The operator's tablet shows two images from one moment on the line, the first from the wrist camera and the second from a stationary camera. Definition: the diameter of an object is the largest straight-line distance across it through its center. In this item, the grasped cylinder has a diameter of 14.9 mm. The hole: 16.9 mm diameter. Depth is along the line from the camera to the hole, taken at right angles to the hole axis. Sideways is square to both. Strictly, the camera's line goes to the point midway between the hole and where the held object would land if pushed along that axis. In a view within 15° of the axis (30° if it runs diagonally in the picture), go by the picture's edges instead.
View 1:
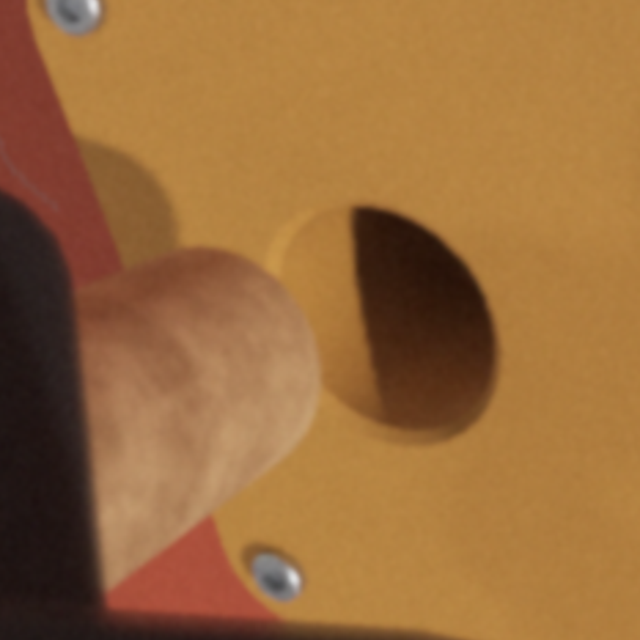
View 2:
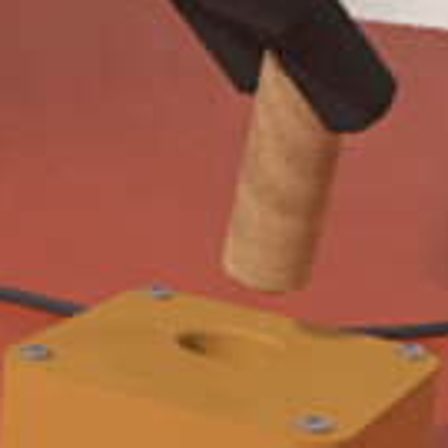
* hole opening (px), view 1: x=377, y=326
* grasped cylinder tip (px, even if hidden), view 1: x=216, y=359
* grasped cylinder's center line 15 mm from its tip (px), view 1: x=95, y=429
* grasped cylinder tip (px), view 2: x=265, y=272
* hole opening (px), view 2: x=229, y=343
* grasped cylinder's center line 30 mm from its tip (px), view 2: x=301, y=110
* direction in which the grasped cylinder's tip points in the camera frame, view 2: [-0.15, 0.91, 0.40]
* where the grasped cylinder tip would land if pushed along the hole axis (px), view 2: x=258, y=342
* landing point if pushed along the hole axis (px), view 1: x=313, y=282
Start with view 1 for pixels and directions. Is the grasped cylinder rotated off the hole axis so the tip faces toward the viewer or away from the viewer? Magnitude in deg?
away, 15°
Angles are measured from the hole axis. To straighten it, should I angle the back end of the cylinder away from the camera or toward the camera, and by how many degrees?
Away from the camera, 15 degrees
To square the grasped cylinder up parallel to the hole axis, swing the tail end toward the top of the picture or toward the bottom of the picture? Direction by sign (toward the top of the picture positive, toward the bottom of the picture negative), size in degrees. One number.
-4
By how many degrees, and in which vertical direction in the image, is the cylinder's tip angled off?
4° down
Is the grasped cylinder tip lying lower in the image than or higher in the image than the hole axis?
higher
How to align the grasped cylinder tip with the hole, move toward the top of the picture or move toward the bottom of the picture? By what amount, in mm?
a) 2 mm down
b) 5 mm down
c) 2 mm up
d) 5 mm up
b
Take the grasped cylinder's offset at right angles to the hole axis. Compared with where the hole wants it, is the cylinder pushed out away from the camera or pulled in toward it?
Pushed out
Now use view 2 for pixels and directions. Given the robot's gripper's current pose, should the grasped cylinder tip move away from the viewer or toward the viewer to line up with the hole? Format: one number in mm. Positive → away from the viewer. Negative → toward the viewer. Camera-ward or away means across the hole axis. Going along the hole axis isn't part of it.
-3
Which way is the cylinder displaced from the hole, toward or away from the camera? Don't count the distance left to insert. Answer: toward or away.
away
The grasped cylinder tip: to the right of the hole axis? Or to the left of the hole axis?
right
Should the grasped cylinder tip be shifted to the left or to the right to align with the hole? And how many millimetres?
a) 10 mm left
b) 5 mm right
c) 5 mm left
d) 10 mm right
c
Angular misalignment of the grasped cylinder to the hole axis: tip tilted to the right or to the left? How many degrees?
left, 6°
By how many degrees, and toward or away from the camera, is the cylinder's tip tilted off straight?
15 degrees, away from the camera.
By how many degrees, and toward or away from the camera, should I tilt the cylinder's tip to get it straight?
15 degrees, toward the camera.
